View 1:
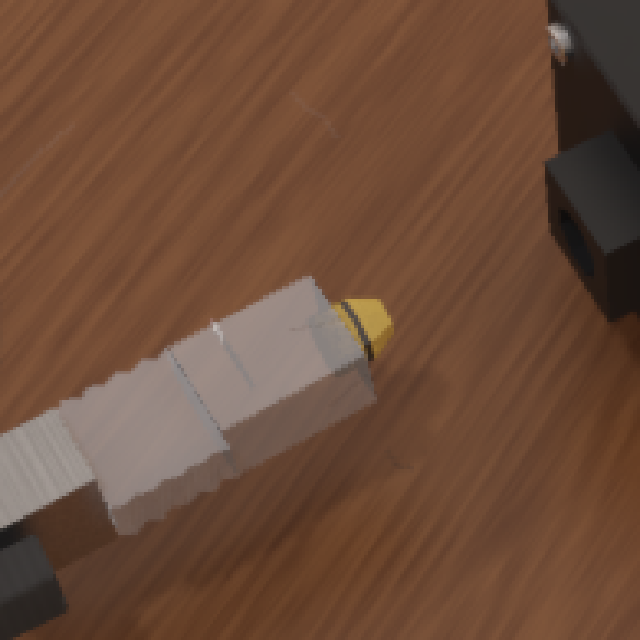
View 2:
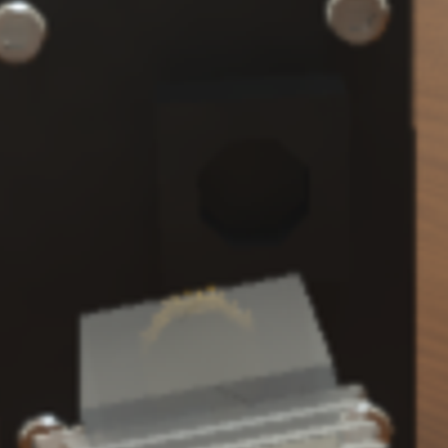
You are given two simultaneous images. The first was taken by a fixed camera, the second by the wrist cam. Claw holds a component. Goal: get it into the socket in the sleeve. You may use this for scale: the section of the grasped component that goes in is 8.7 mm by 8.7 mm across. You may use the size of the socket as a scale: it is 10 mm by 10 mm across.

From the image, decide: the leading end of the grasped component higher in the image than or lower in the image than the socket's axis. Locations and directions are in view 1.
Higher
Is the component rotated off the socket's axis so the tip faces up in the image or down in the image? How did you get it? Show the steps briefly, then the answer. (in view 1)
Tip at (384, 315)
50 mm back along its center line: (42, 496)
If it were straight, that would be at (35, 483)
The difference has a component of 14.1 px down in the image
At about 7.77 px/mm, that's 14.1 / 7.77 = 1.8 mm
Its back end leans asin(1.8 / 50) = 2° that way, so its tip points up in the image
Final answer: Up
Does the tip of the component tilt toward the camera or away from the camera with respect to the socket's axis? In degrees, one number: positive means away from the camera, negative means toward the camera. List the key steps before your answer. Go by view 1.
If it were straight, the component would be seen about 81° from end-on
It's seen about 79° from end-on
Its back end leans 81 - 79 = 2° toward the camera, so its tip points away from the camera
Final answer: 2
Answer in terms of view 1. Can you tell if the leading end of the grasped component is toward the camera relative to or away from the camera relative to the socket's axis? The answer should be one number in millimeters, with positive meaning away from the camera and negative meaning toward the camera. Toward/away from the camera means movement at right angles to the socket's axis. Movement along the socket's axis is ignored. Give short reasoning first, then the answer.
View 1: tip at (384, 315), socket at (576, 243)
View 2: tip at (197, 332), socket at (253, 193)
Let g be the gap along the axis, d the offset away from view 1's camera, and s the offset downward in view 1
s ≈ -2.5 mm
In view 1 it looks 27.5 mm out along the axis: 0.97 g + 0.23 d = 27.5
In view 2 it looks 10.0 mm out along the axis: 0.24 g + 0.77 d + 0.59 s = 10.0
Solving: g = 26.8 mm, d = 6.6 mm
Final answer: 6.6
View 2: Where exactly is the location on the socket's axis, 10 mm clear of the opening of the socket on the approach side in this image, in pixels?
(258, 221)
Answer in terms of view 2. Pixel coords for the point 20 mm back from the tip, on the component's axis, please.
(212, 419)
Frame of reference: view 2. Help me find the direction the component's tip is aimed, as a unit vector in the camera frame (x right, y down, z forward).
[0.01, -0.34, 0.94]
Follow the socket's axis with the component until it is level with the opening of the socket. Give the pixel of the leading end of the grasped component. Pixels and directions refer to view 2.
(194, 243)
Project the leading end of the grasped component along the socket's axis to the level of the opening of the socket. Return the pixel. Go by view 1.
(558, 231)
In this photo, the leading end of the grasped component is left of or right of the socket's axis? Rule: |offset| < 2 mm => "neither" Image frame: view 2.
Left
